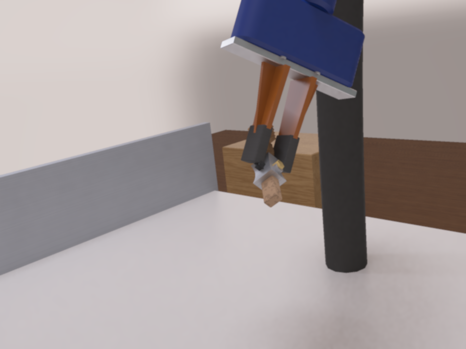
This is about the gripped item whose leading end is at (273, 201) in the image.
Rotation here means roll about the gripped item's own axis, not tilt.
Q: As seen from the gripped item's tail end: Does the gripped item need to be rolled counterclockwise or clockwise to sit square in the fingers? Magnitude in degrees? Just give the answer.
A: 16° clockwise
